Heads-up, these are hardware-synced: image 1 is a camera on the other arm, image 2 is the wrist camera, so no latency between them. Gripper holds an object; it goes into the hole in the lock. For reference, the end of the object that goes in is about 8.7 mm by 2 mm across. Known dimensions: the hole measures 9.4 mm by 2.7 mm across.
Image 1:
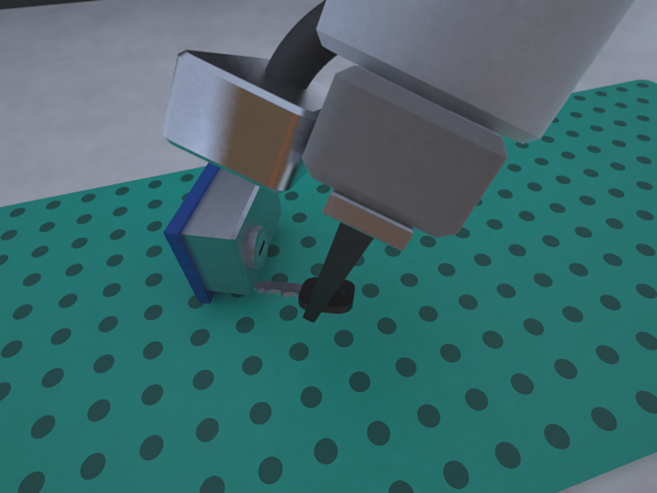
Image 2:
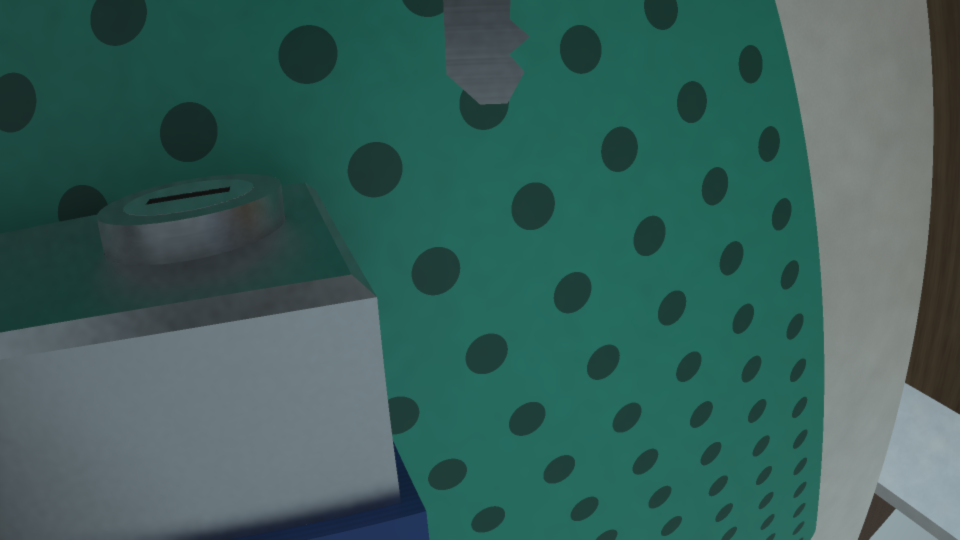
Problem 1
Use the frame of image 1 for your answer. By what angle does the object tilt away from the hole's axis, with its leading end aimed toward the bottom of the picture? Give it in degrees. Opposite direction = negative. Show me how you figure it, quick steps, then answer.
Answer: Leading end at [254, 287]
30 mm back along its center line: [327, 294]
If it were straight, that would be at [326, 296]
The difference has a component of 1.9 px toward the top of the picture
At about 2.55 px/mm, that's 1.9 / 2.55 = 0.7 mm
Its rear end leans asin(0.7 / 30) = 1° that way, so its leading end points toward the bottom of the picture
=> 1
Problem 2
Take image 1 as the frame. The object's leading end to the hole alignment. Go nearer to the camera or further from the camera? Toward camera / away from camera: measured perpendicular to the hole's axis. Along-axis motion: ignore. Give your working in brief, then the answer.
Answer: Image 1: leading end at [254, 287], hole at [261, 247]
Image 2: leading end at [493, 103], hole at [188, 195]
Let g be the gap along the axis, d the offset away from image 1's camera, and s the offset downward in image 1
s ≈ 17.7 mm
In image 1 it looks -1.3 mm out along the axis: 0.95 g + 0.31 d - 0.02 s = -1.3
In image 2 it looks 28.7 mm across the axis (right is positive): -0.49 d + 0.87 s = 28.7
Solving: g = 7.9 mm, d = -27.1 mm
=> Further
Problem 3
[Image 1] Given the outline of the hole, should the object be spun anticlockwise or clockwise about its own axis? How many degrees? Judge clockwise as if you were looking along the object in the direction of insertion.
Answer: Anticlockwise, 23 degrees
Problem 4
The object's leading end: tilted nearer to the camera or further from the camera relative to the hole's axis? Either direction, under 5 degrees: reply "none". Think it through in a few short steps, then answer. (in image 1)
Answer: If it were straight, the object would be seen about 72° from end-on
It's seen about 73° from end-on
Its rear end leans 73 - 72 = 1° further from the camera, so its leading end points nearer to the camera
=> none
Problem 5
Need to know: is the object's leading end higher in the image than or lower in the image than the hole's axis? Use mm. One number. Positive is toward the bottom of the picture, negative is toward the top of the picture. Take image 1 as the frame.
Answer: 17.7
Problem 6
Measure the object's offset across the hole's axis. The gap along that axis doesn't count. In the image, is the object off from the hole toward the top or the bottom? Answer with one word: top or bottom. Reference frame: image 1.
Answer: bottom
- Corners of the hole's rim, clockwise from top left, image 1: [264, 238], [265, 242], [259, 256], [258, 252]
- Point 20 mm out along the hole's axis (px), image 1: [302, 251]
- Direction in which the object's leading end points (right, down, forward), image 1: [-0.99, -0.08, 0.12]
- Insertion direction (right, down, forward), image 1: [-0.98, -0.10, 0.14]
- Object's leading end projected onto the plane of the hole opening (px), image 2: [493, 180]
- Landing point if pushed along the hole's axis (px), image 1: [236, 284]
